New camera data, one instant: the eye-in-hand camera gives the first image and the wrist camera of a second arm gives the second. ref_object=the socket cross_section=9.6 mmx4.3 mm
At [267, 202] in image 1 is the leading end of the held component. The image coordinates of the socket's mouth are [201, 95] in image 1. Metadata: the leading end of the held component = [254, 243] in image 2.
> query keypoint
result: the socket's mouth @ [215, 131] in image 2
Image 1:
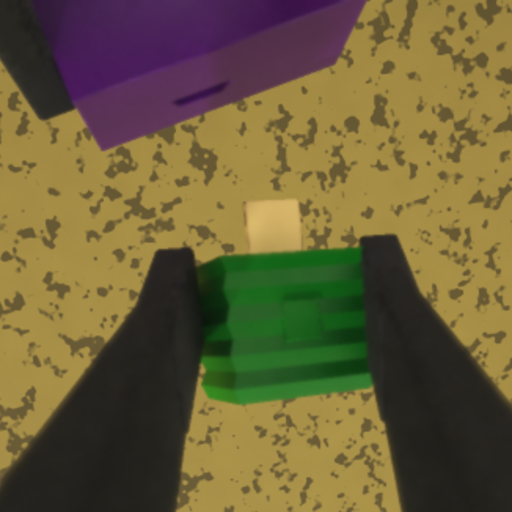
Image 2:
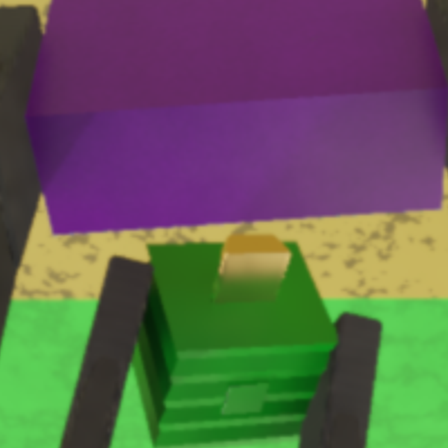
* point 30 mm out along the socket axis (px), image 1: [272, 279]
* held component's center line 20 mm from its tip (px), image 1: [280, 329]
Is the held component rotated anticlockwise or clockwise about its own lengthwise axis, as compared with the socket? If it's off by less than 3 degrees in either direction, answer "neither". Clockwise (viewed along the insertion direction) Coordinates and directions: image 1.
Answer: clockwise
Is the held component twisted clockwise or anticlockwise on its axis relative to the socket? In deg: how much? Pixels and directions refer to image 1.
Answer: 14 degrees clockwise
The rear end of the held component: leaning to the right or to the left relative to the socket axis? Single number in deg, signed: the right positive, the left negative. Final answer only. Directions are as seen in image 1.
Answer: -16
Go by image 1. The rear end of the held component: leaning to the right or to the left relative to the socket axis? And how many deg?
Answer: 16 degrees left
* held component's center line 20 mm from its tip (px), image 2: [224, 348]
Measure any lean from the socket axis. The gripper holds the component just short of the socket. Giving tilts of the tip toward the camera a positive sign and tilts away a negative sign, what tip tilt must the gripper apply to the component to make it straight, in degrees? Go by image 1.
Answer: +2°
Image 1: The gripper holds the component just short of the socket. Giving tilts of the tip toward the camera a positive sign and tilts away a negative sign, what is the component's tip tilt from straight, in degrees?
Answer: -2°
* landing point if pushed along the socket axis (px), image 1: [223, 87]
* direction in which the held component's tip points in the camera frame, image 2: [0.21, -0.77, -0.60]
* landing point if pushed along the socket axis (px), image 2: [245, 128]
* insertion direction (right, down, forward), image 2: [-0.06, -0.77, -0.63]
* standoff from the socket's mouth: 18.6 mm
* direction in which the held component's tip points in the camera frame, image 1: [-0.10, -0.99, -0.09]
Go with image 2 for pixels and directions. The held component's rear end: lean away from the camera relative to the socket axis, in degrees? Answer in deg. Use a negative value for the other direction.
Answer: 0
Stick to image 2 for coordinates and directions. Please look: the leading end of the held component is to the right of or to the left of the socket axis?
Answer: right
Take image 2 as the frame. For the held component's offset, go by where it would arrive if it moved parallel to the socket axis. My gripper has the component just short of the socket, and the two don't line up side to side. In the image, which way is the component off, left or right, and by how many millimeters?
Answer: Right, 3.7 mm
